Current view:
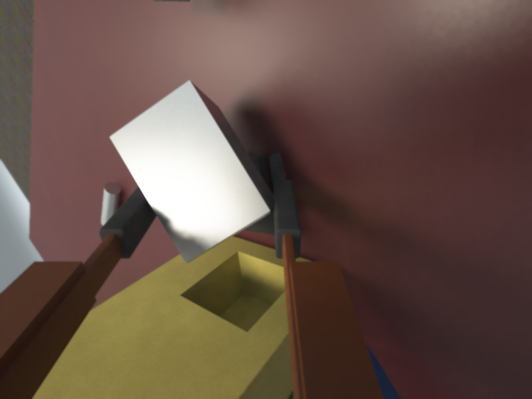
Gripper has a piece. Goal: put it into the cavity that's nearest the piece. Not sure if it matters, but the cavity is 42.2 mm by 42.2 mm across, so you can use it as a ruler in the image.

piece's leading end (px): [239, 231]
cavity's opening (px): [241, 284]
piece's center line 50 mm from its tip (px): [180, 136]
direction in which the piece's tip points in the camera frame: [0.52, 0.85, -0.03]
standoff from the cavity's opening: 30.0 mm
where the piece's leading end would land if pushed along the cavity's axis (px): [247, 285]

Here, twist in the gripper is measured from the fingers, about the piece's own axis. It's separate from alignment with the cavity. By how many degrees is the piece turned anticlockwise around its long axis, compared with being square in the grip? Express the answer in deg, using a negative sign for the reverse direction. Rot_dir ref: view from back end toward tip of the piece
-9

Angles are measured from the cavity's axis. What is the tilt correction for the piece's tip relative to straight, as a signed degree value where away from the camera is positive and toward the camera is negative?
+28°

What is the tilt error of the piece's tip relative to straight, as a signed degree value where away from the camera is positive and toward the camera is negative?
-28°

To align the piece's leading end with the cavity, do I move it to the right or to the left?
left

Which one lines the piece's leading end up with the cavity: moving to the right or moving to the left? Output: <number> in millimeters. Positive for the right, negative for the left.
-2.6

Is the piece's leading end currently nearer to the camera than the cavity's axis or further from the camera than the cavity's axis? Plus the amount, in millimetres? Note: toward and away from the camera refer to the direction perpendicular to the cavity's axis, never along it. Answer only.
nearer, 1.7 mm

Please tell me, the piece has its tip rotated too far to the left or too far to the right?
Too far to the right.

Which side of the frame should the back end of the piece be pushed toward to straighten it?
Right
